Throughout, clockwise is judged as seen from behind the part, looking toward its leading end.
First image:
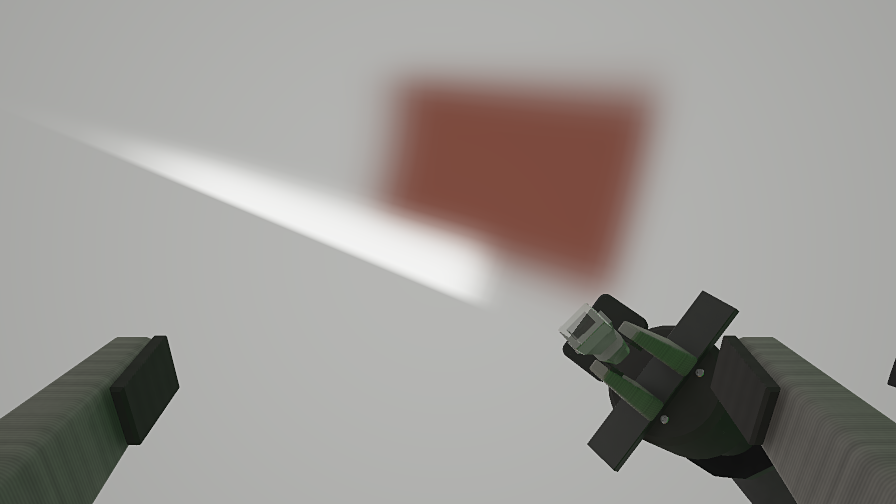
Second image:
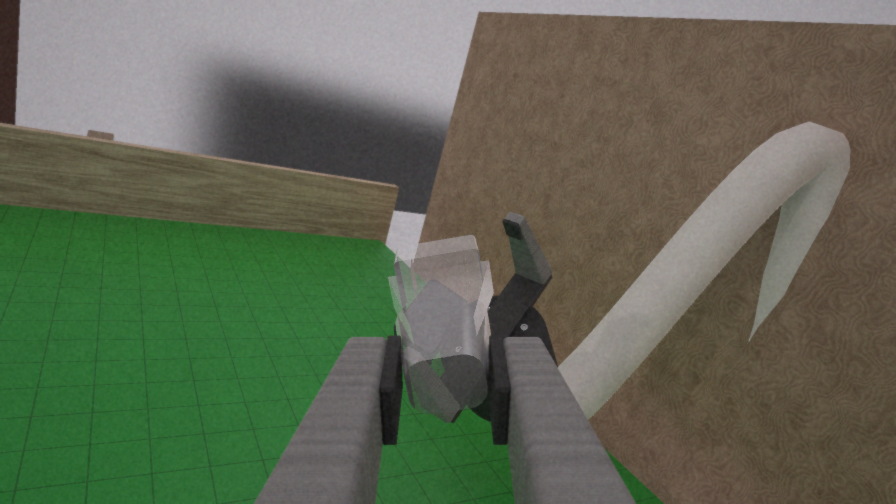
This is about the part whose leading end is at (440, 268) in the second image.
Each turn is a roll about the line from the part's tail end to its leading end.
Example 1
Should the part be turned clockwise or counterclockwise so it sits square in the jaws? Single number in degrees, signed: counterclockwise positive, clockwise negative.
-9
